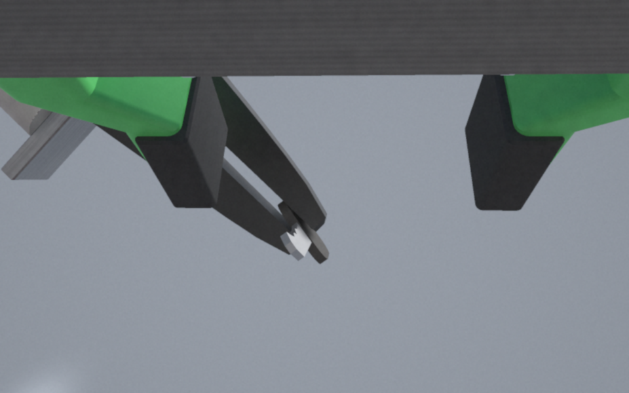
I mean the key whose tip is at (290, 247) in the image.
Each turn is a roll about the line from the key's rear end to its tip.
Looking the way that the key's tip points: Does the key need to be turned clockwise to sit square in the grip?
Yes
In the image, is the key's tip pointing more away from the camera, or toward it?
Toward
